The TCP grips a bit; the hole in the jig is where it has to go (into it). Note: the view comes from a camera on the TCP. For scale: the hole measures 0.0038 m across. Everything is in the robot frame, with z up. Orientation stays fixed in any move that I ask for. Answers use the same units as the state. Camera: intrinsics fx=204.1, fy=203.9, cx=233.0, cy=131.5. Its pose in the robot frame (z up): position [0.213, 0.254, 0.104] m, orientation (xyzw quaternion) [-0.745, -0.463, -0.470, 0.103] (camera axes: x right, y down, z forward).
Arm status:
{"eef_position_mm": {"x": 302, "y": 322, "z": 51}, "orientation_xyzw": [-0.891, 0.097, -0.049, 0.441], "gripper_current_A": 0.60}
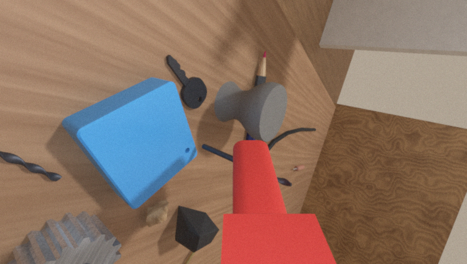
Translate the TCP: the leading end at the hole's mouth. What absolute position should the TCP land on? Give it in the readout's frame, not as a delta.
{"x": 301, "y": 313, "z": 46}
